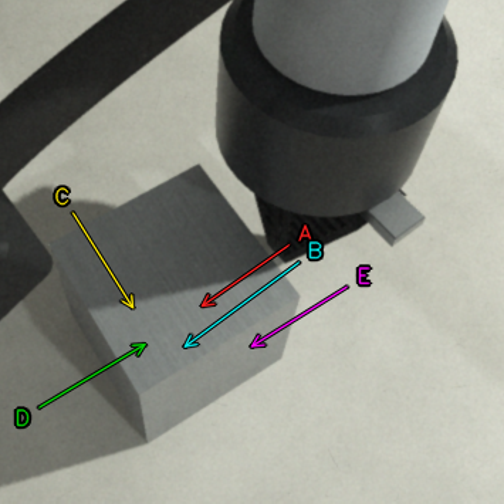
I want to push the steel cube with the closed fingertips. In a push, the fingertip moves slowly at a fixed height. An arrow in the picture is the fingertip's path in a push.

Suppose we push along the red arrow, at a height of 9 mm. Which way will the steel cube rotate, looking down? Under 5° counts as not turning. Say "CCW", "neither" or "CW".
neither
